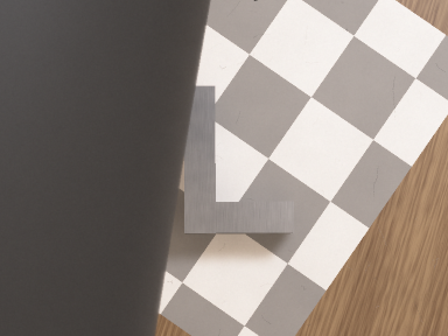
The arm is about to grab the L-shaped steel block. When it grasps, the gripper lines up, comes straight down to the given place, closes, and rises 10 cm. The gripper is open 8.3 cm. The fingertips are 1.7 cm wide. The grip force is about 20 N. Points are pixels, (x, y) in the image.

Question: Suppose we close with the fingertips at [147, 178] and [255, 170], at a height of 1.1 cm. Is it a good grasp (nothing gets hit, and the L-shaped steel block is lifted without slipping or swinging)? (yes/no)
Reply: yes
